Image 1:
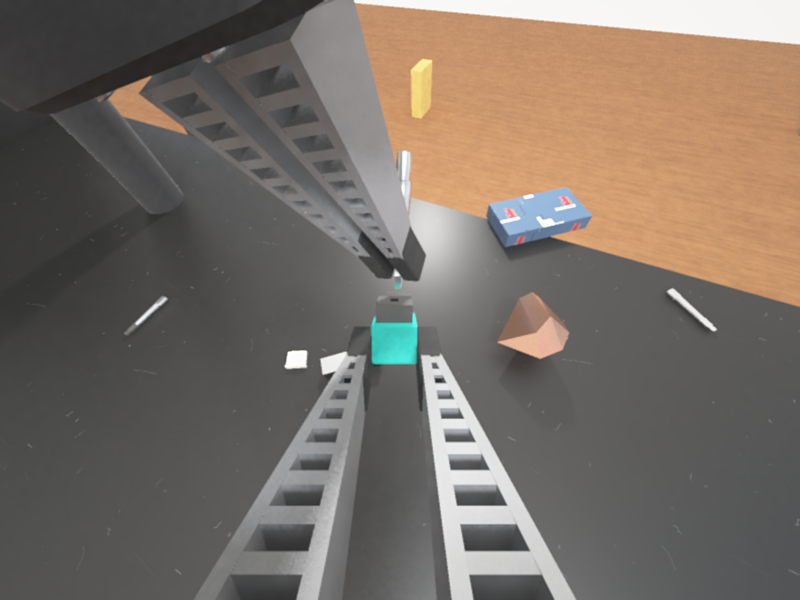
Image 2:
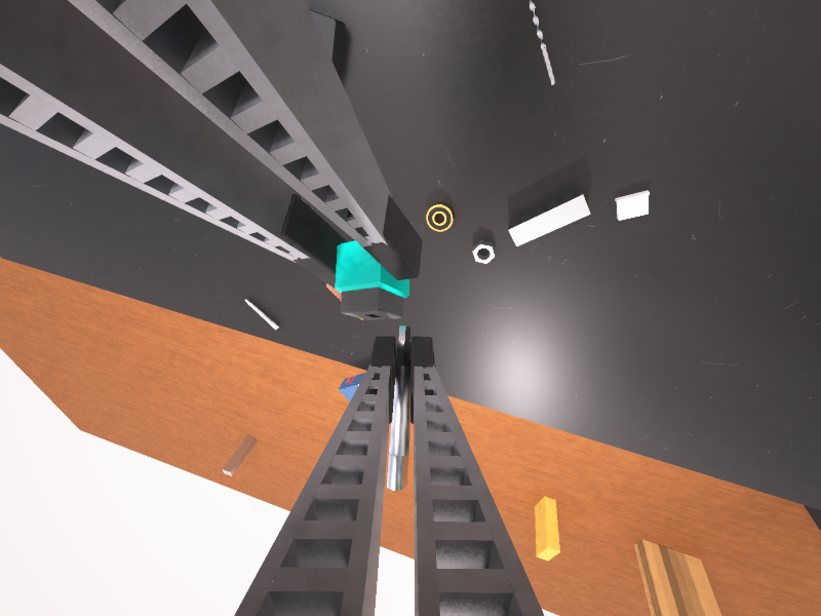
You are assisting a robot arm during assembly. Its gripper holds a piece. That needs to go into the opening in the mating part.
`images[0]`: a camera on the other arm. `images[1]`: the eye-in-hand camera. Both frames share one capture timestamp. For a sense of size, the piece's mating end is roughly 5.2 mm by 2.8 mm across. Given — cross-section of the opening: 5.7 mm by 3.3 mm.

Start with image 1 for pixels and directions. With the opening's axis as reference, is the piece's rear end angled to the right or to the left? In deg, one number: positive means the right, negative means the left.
3
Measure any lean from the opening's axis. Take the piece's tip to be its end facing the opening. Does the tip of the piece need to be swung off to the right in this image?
Yes.
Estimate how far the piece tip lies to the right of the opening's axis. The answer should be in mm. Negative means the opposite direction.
1.5
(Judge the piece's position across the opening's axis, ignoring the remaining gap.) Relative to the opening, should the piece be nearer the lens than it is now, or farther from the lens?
Nearer
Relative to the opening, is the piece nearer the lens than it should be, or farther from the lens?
Farther
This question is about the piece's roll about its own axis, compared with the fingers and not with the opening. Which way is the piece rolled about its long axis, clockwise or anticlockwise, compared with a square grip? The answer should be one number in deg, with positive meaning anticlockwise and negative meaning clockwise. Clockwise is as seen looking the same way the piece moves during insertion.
23
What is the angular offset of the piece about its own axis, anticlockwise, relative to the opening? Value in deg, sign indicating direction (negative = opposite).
-4
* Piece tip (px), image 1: (398, 287)
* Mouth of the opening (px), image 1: (394, 299)
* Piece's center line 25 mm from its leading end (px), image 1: (400, 235)
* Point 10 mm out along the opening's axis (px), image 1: (394, 275)
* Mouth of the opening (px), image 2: (373, 315)
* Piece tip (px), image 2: (405, 326)
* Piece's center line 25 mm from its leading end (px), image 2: (402, 389)
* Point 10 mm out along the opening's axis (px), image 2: (372, 345)
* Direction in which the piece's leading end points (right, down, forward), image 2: [0.05, -0.99, 0.17]
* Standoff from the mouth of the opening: 0.2 mm
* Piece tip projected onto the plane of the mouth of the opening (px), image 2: (405, 326)
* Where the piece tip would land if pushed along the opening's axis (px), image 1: (398, 288)
